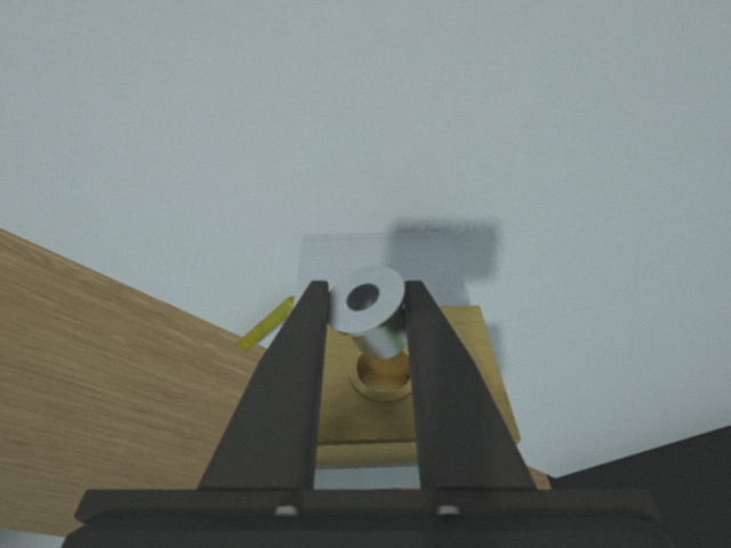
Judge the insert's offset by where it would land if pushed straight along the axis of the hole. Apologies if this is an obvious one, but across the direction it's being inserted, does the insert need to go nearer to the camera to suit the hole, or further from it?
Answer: further
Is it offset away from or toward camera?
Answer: Toward
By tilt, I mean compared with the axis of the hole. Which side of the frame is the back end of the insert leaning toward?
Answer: Left
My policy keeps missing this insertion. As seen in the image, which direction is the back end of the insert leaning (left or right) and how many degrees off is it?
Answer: Left, 20 degrees
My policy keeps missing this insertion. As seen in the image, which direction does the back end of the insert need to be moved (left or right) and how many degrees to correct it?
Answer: Right, 20 degrees
